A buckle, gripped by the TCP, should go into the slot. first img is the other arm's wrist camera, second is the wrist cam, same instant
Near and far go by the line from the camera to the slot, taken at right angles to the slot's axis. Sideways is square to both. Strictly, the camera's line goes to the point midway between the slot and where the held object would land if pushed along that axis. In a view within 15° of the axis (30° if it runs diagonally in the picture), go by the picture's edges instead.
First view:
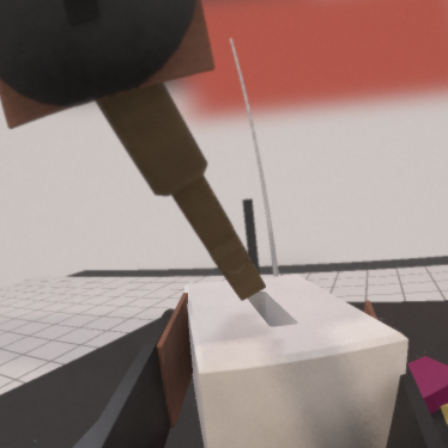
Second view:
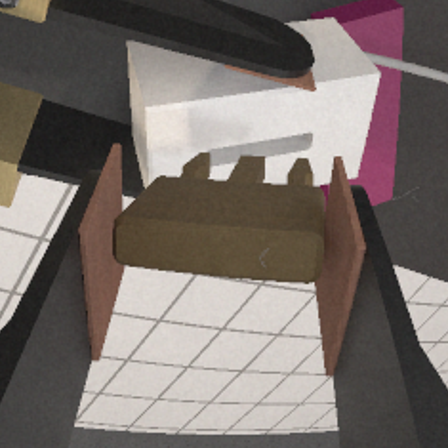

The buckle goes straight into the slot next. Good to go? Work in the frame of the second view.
Not yet. Tilt the buckle's tail end 12 degrees to the right and 36 degrees further from the camera, pivoting on its leading end. Move the buckle 3.1 mm to the right and 9.1 mm further from the camera. Then slide it straight in.

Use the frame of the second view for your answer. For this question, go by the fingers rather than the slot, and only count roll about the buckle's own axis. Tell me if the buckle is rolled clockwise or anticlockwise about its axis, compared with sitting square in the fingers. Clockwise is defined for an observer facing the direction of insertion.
Anticlockwise
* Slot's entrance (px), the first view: (266, 306)
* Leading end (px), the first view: (235, 256)
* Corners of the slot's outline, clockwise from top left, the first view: (242, 292), (264, 290), (299, 323), (270, 327)
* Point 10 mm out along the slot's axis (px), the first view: (265, 260)
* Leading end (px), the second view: (253, 166)
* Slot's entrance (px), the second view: (260, 149)
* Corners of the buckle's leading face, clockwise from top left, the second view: (199, 151), (308, 158), (307, 180), (198, 173)
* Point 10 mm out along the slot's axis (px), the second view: (274, 178)
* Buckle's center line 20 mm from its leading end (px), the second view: (240, 195)
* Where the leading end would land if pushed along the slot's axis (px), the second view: (236, 130)
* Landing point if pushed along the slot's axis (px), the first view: (238, 318)

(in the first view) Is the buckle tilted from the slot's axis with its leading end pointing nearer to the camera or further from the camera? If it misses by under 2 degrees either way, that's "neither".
Further

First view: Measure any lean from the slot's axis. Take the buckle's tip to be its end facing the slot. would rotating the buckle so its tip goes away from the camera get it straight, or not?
no
